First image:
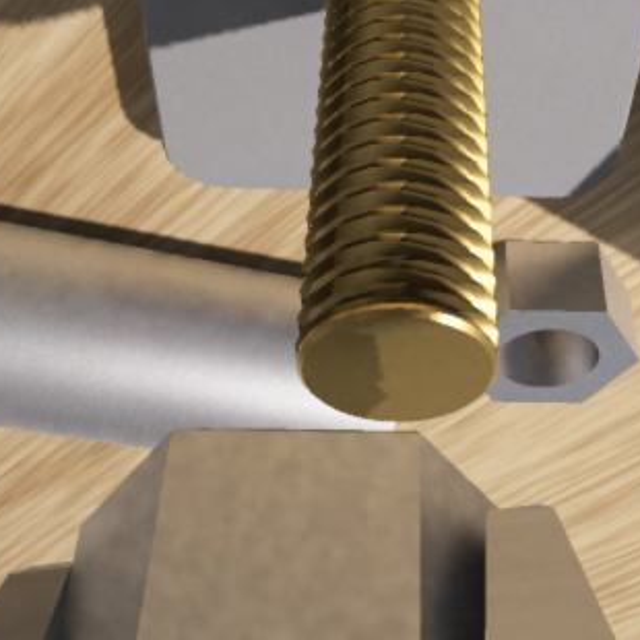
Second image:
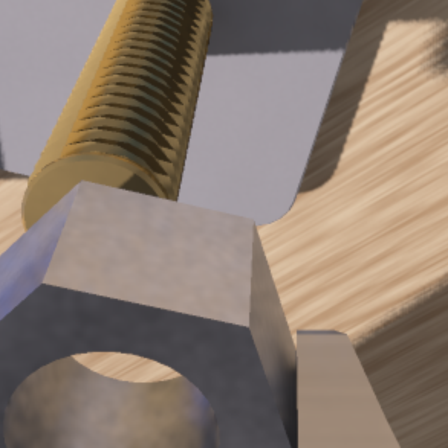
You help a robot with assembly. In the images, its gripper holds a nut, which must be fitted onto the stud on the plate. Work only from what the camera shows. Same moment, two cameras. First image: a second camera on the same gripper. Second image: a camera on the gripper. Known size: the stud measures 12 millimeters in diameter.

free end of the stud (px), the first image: [398, 372]
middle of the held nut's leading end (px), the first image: [303, 520]
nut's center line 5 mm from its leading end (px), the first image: [296, 619]
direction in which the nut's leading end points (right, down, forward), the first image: [-0.03, -0.73, 0.68]
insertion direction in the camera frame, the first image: [-0.04, -0.72, 0.69]
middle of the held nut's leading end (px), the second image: [138, 313]
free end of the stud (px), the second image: [95, 221]
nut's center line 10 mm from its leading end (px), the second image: [112, 432]
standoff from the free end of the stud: 8.9 mm
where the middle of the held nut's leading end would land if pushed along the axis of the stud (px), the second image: [156, 233]
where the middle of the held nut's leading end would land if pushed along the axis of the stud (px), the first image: [315, 372]
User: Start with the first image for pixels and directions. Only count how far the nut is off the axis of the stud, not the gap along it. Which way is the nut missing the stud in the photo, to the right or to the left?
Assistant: It's missing it to the left.
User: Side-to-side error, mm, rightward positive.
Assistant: -4.7 mm
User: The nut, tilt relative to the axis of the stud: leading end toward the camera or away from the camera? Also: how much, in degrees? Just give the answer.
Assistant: toward, 1 degree
